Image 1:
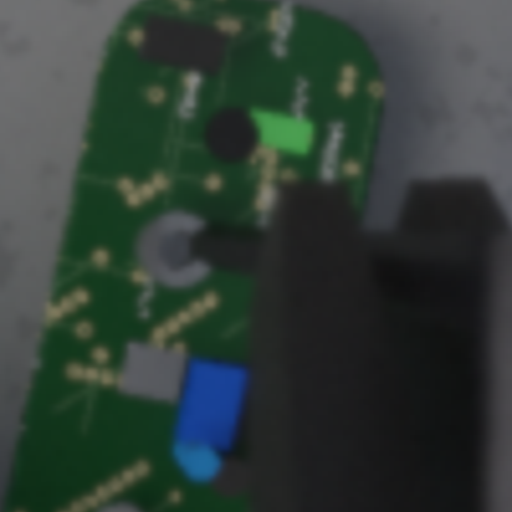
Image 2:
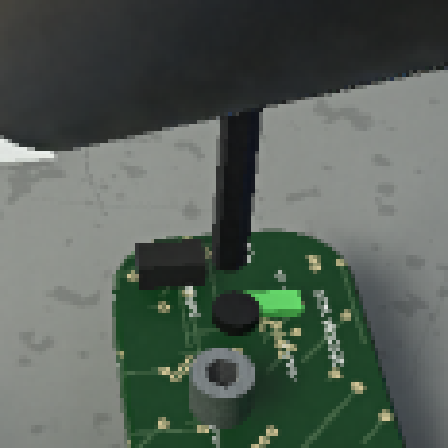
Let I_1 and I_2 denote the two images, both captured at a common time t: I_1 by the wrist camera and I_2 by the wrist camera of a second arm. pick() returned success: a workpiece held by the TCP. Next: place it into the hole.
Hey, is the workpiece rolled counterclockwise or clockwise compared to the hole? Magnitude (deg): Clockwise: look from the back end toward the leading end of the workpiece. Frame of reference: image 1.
Hard to tell from this view: probably between 12 deg clockwise and 20 deg counterclockwise. I'd look again from closer, or from another side.
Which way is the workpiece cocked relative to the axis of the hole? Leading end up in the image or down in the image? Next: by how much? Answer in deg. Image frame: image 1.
0 deg
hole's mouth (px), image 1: [178, 249]
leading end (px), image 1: [208, 245]
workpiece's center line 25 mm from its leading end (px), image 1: [268, 254]
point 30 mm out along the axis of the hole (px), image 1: [233, 261]
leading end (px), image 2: [229, 261]
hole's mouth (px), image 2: [223, 372]
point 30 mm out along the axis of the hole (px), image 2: [238, 185]
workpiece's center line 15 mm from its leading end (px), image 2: [237, 158]
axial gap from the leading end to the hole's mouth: 18 mm
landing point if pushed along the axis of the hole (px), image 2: [220, 366]
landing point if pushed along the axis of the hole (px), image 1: [179, 240]
